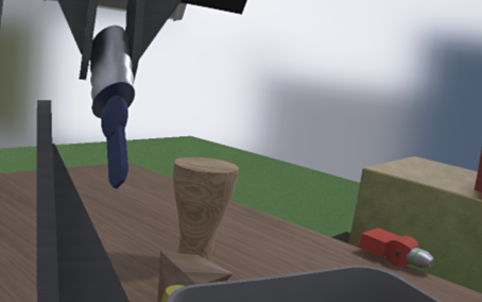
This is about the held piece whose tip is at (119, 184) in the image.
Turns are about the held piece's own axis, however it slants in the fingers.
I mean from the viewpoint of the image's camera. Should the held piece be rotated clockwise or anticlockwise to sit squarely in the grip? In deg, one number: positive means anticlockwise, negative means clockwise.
19
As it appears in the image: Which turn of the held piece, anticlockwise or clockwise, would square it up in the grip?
anticlockwise
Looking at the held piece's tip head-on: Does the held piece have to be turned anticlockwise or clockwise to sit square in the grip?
anticlockwise
